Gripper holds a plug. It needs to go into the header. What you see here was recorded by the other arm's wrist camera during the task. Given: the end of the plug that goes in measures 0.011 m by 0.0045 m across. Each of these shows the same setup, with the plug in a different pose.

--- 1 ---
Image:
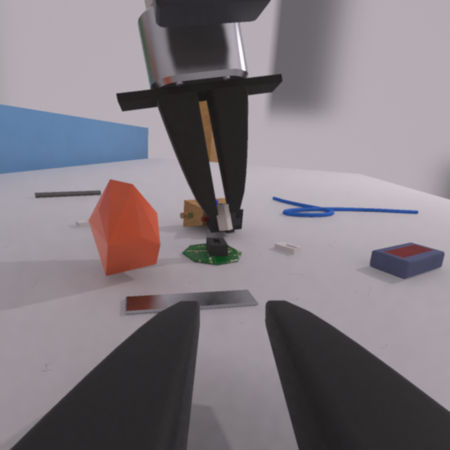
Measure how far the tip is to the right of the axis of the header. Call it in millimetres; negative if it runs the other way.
+6.4
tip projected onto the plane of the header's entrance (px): (225, 242)
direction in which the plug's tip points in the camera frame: [0.18, 0.98, 0.09]
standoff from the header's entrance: 10.0 mm

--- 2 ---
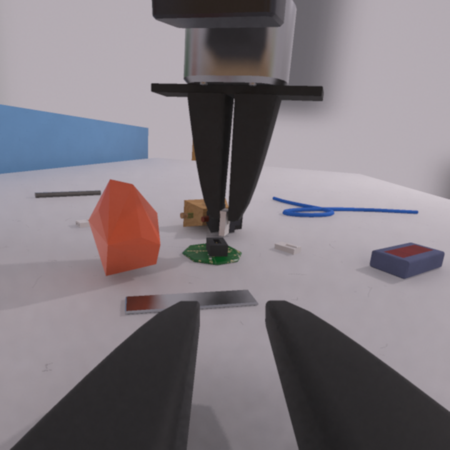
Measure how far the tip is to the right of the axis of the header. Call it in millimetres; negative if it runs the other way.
+4.9
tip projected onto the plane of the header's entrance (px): (223, 241)
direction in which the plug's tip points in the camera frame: [-0.08, 0.97, 0.24]
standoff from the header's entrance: 5.7 mm

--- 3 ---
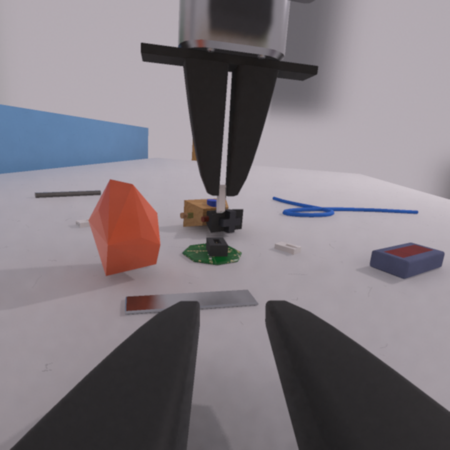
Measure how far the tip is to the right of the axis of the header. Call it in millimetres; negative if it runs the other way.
+1.3
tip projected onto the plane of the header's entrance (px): (218, 242)
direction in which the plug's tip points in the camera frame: [-0.01, 1.00, -0.09]
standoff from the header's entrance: 24.8 mm

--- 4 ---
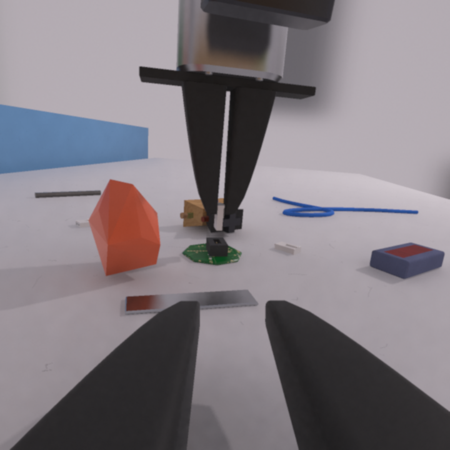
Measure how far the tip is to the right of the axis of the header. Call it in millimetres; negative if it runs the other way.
0.0
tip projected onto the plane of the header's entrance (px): (217, 241)
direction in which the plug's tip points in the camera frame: [-0.07, 0.97, 0.24]
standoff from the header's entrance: 10.3 mm

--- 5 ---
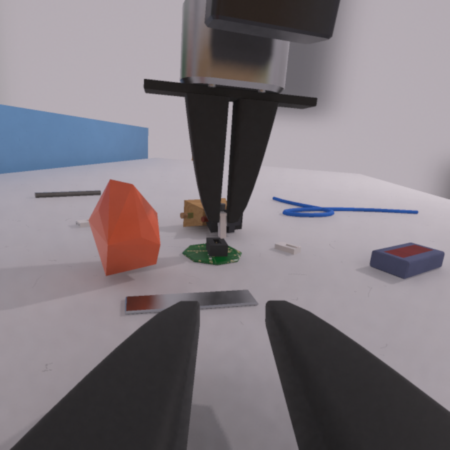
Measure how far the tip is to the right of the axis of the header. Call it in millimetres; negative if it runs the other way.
+3.8
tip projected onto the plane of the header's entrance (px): (221, 241)
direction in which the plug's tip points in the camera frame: [0.02, 0.99, 0.16]
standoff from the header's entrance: 3.4 mm

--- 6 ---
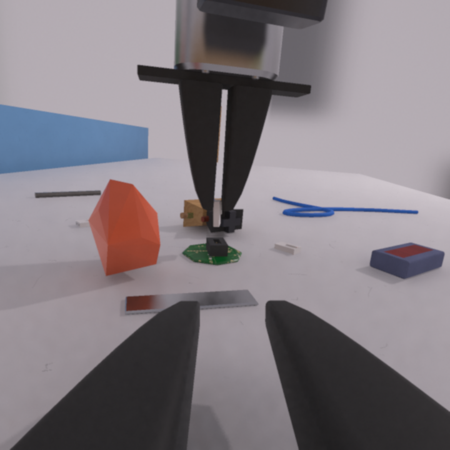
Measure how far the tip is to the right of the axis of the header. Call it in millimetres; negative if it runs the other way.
-1.0
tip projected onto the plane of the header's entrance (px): (215, 239)
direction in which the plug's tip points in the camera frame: [-0.01, 0.98, 0.22]
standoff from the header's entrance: 12.0 mm

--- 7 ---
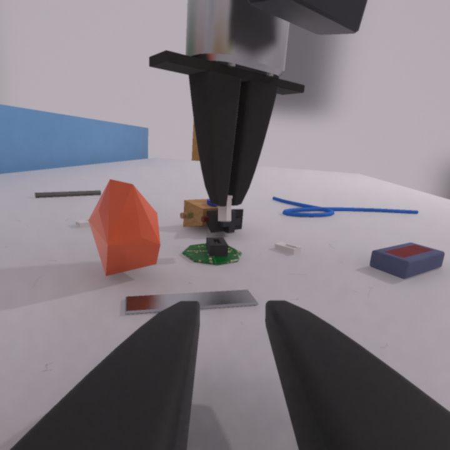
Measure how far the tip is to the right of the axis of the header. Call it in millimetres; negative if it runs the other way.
+4.7
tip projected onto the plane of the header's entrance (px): (222, 241)
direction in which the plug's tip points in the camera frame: [-0.02, 1.00, -0.01]
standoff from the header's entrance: 16.6 mm

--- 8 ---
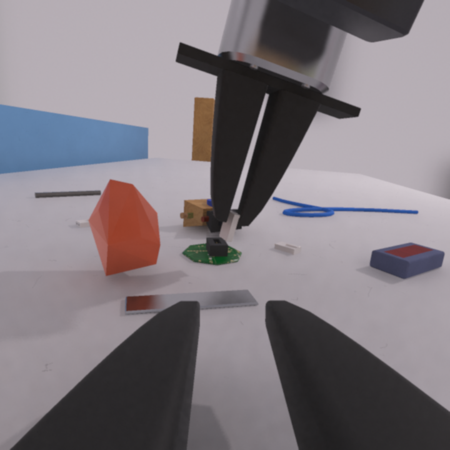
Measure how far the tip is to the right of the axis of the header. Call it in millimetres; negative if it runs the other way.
+6.1
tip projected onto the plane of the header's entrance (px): (224, 252)
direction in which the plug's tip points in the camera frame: [-0.27, 0.94, 0.20]
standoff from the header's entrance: 10.1 mm
